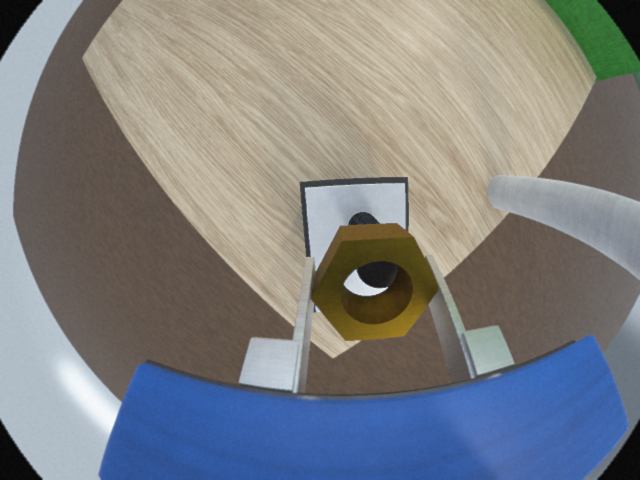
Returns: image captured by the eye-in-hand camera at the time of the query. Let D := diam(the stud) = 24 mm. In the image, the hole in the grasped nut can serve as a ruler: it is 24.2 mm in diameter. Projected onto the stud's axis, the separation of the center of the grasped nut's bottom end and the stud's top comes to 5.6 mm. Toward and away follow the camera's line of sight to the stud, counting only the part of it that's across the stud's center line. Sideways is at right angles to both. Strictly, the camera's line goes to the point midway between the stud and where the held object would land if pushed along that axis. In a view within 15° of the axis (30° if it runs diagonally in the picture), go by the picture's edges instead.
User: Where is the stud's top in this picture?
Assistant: [382, 265]
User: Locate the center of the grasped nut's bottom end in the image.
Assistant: [369, 270]
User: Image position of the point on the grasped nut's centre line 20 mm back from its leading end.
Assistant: [377, 294]
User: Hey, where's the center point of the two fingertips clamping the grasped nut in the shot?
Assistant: [370, 267]
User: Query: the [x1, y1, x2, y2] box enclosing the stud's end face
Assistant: [357, 241, 406, 287]
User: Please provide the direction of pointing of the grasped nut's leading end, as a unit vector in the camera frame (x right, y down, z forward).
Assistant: [0.05, -0.28, 0.96]
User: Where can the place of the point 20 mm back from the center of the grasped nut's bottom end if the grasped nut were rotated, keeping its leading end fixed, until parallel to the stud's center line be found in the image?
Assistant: [376, 293]
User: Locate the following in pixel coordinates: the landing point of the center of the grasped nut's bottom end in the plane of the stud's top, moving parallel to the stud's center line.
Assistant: [367, 265]
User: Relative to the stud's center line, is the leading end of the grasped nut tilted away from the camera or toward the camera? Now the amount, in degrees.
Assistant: Toward, 2.0 degrees
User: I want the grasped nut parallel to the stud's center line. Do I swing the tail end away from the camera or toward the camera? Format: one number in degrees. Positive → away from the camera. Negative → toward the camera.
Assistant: -2.0
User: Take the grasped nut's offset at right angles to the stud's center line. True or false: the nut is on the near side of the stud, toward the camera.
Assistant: True
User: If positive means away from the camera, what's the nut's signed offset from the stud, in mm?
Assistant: -2.9 mm
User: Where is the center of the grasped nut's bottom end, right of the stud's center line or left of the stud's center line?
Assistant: Left
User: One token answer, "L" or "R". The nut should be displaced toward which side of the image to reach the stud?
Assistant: R
